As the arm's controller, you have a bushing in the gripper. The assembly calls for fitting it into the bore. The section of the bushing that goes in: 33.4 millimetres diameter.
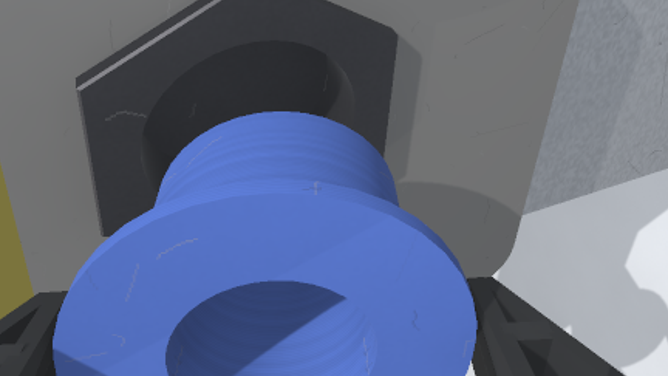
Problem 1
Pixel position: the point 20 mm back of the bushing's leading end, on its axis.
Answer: [274, 338]

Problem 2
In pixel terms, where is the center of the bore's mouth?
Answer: [255, 134]

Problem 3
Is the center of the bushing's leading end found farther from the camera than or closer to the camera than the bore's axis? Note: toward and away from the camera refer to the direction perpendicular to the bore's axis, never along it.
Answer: Farther

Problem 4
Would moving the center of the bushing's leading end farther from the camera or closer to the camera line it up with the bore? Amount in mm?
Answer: Closer, 3.2 mm

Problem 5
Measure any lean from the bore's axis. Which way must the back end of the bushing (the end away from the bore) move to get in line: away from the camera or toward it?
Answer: Away from the camera

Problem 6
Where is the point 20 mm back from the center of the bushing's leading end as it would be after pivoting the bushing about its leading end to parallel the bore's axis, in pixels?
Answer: [330, 336]

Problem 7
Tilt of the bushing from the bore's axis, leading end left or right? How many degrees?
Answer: Right, 16°

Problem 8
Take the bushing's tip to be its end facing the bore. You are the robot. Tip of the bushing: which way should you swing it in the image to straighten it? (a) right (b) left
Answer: b

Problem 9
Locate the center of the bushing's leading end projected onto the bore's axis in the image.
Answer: [279, 193]

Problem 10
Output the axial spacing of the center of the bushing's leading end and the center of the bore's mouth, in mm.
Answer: 13.2 mm

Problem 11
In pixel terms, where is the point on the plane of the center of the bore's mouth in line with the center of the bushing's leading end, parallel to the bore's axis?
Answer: [255, 150]

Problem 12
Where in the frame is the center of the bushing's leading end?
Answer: [279, 210]
